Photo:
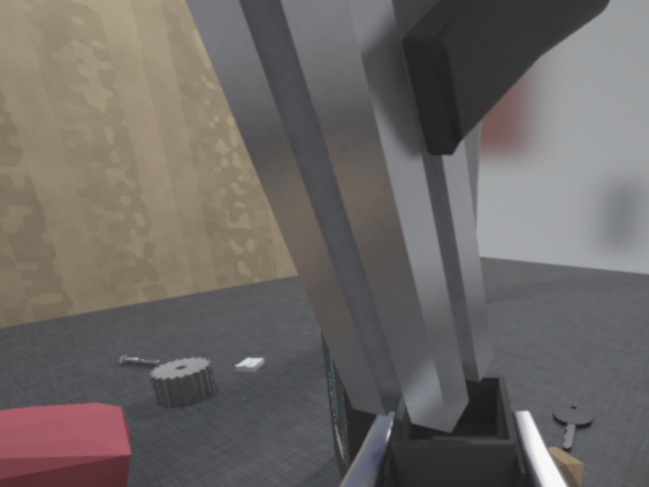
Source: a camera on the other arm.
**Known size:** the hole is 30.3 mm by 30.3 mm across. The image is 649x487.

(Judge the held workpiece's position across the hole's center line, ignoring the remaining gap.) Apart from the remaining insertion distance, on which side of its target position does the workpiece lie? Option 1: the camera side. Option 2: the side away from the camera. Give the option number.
1
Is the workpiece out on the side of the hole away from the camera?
No
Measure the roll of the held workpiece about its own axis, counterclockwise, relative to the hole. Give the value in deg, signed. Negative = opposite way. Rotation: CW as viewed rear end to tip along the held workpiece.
-25.2
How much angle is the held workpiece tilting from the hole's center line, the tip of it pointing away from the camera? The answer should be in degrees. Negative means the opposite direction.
5.8
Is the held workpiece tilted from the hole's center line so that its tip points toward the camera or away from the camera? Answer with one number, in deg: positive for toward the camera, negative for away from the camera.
-5.8
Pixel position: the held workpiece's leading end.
(426,382)
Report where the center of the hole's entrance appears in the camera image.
(454,404)
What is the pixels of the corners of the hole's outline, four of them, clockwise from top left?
(410,377), (498,377), (509,439), (399,439)
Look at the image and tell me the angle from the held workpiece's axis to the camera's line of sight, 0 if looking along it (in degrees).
51.0 degrees
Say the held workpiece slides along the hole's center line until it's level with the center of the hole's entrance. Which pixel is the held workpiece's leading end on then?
(427,414)
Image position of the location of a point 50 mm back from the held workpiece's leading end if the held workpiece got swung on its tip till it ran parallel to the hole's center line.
(419,200)
